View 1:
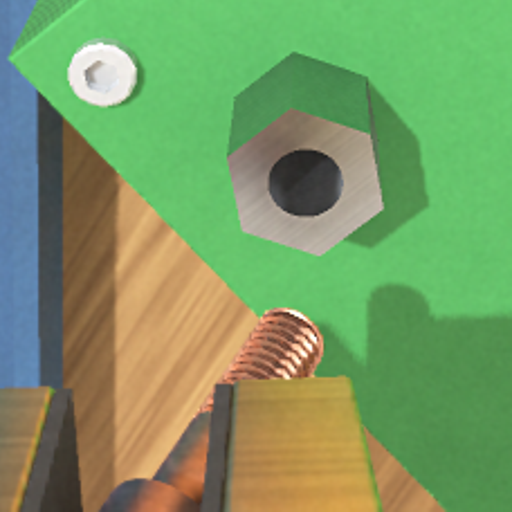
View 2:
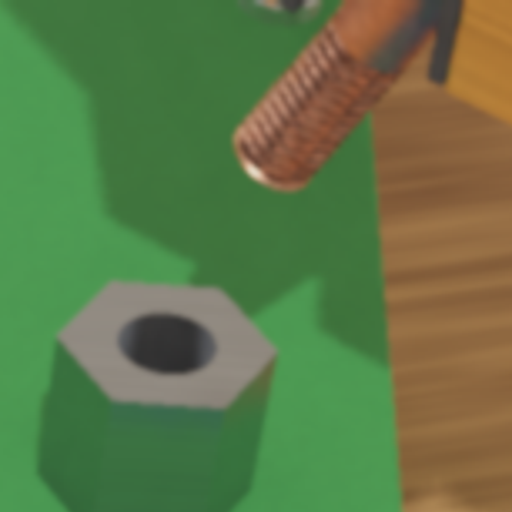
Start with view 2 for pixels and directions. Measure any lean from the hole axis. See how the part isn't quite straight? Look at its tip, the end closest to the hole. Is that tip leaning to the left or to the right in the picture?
Left

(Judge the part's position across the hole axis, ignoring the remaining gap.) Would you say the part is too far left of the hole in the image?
No

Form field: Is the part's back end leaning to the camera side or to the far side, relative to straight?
The back end leans 7° to the camera side.

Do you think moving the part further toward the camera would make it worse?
No

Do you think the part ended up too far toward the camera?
No
